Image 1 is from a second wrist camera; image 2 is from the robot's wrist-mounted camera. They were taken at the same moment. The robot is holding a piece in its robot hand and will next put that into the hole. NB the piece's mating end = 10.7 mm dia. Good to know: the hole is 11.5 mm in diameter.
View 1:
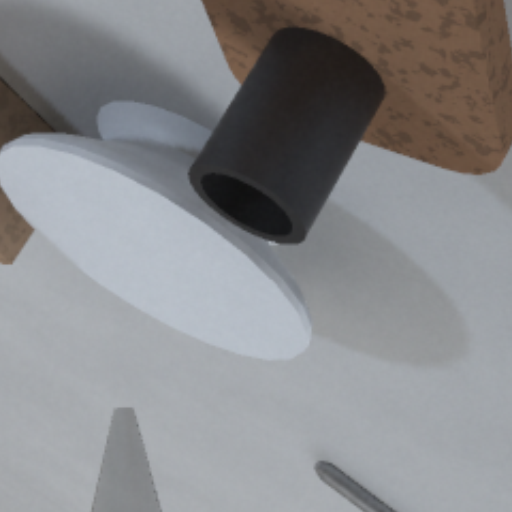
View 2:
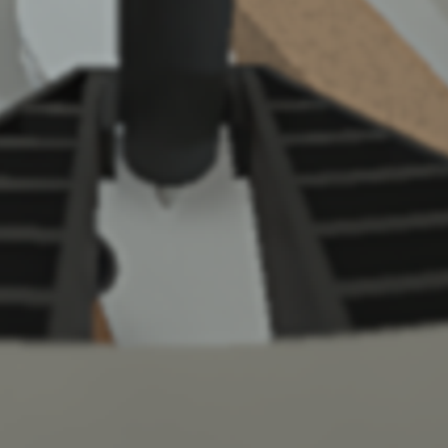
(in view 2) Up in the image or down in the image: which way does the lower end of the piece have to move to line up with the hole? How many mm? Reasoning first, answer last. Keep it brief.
Leading end at (167, 203), hole at (82, 259)
Gap along the axis ≈ 26.9 mm
Pushed straight in, it lands at (81, 266)
Its miss has a component of 5.4 px down in the image
Scale that way ≈ 5.67 px/mm
Offset = 5.4 / 5.67 = 1.0 mm
Answer: up, 1.0 mm
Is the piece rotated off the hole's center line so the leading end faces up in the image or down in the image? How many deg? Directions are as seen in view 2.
down, 20 degrees
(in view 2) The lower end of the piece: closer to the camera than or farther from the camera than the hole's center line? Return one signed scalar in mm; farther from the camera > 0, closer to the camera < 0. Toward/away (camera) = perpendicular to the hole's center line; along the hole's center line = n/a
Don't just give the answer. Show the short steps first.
View 2: leading end at (167, 203), hole at (82, 259)
View 1: leading end at (124, 410), hole at (246, 205)
Let g be the gap along the axis, d the offset away from view 2's camera, and s the offset downward in view 2
s ≈ 0.9 mm
In view 2 it looks 15.9 mm out along the axis: 0.62 g + 0.78 d = 15.9
In view 1 it looks 24.6 mm out along the axis: 0.93 g + 0.28 d - 0.22 s = 24.6
Solving: g = 27.0 mm, d = -1.1 mm
Answer: -1.1
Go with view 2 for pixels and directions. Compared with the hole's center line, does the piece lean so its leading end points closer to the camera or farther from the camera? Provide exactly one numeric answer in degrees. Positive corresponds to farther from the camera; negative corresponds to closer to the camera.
25
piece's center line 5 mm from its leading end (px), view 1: (125, 458)
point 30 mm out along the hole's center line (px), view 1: (108, 438)
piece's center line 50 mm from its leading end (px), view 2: (174, 19)
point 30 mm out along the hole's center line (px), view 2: (178, 187)
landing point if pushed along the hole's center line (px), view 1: (247, 200)
